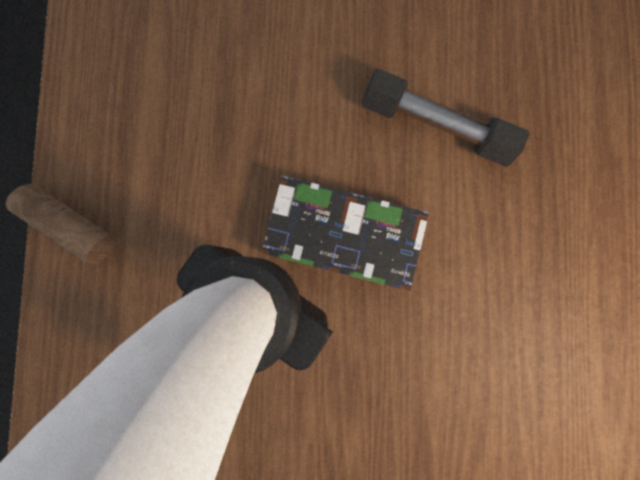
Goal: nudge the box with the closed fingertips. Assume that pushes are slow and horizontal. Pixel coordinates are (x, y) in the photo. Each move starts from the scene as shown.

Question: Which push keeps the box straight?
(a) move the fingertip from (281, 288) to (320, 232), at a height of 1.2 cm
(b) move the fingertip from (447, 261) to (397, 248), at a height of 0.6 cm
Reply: (b)

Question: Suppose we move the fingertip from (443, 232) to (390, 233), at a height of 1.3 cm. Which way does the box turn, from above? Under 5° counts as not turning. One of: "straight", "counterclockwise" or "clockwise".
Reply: straight

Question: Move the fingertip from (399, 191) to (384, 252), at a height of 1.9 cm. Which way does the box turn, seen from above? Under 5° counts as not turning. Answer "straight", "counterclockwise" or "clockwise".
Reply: clockwise

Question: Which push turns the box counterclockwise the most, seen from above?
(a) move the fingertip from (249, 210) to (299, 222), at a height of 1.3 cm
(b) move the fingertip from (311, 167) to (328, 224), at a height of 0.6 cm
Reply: (b)

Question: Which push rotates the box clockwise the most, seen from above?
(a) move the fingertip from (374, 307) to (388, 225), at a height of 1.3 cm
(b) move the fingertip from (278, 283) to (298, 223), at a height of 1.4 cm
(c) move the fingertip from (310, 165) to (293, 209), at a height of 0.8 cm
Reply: (b)
